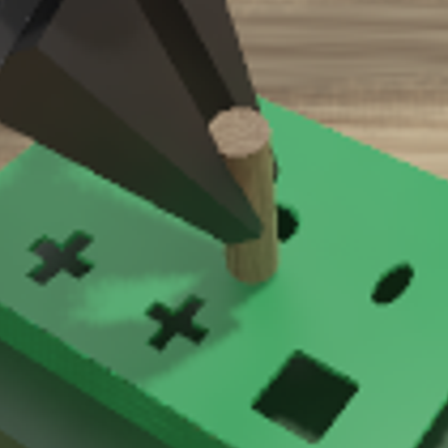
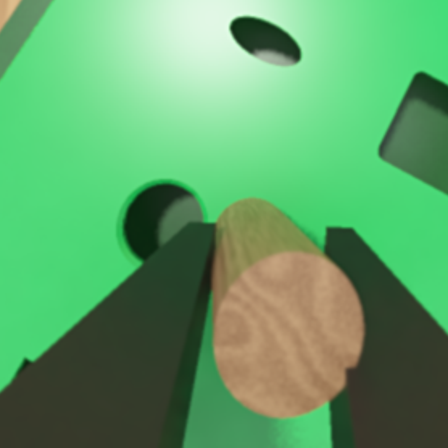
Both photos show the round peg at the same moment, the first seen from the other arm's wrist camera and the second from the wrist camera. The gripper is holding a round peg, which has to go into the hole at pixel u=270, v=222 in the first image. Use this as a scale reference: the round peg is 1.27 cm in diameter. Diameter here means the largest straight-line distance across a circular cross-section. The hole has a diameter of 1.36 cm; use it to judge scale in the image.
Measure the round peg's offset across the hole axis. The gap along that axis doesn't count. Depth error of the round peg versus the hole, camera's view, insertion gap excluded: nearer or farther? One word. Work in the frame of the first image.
nearer

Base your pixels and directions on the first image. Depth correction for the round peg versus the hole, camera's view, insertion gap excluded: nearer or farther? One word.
farther

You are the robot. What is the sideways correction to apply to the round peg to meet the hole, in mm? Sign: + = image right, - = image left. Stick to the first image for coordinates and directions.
+5 mm

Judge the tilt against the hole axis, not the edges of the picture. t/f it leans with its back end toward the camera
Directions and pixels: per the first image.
true

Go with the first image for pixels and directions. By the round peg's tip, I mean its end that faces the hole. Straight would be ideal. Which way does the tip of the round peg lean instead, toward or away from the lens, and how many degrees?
Away from the lens, 7°
